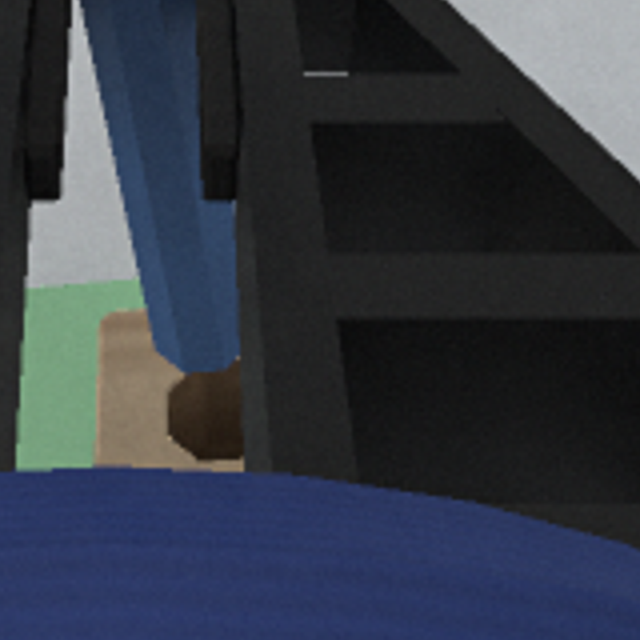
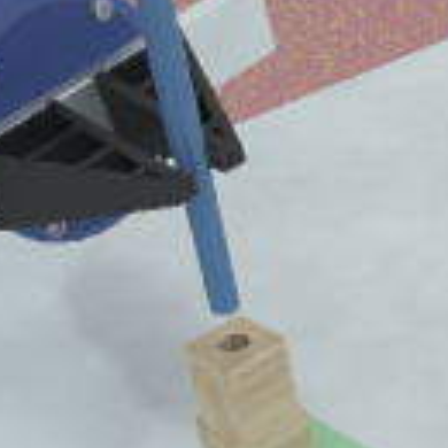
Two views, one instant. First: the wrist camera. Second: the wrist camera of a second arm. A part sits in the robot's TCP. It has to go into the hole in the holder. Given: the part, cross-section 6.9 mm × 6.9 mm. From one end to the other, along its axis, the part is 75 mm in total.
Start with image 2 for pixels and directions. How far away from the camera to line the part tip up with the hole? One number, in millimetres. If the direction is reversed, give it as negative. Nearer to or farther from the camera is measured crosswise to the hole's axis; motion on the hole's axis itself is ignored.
0

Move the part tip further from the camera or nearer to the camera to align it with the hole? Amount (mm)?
0 mm

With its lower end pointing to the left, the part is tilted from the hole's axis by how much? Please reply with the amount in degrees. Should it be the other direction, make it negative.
0
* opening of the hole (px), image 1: (220, 407)
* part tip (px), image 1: (204, 330)
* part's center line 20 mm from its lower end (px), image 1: (167, 137)
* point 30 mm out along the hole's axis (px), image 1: (167, 130)
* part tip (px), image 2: (225, 308)
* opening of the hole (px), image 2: (233, 342)
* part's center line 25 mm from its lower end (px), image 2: (203, 211)
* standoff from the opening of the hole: 9 mm
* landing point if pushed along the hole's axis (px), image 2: (233, 341)
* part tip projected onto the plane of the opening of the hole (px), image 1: (219, 409)

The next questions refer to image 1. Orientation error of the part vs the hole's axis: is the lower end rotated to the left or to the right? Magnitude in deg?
0°
